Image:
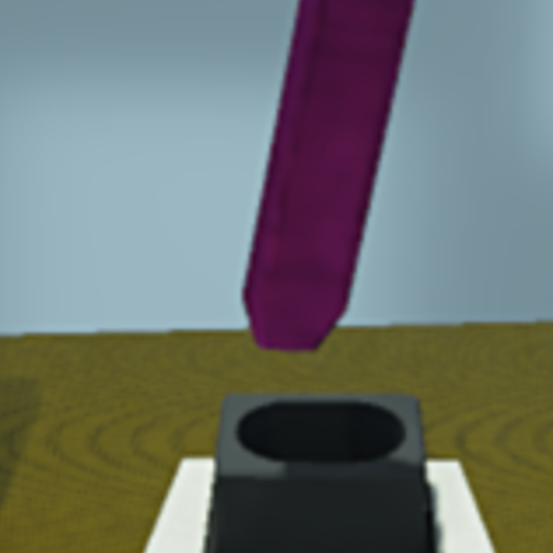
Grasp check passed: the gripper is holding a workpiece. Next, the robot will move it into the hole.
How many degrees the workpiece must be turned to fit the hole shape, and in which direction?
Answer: 15° clockwise

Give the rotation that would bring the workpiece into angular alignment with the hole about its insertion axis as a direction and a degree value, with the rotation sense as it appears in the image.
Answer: clockwise 15 deg

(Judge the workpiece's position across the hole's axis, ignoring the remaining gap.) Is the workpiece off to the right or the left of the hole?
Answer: It's off to the left.

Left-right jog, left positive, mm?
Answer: -3.1 mm

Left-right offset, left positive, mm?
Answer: 3.1 mm

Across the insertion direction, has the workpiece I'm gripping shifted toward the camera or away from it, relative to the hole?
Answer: It has shifted toward the camera.

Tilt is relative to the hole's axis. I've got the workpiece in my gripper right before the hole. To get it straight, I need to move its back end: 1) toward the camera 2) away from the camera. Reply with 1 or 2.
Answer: 1

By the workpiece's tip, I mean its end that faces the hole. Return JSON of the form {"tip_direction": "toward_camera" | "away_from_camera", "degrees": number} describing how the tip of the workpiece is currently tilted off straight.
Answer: {"tip_direction": "toward_camera", "degrees": 4}

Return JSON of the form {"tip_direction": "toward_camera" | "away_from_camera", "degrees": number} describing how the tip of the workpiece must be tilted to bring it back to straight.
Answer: {"tip_direction": "away_from_camera", "degrees": 4}

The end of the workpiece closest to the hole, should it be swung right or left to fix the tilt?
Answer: It should be swung right.
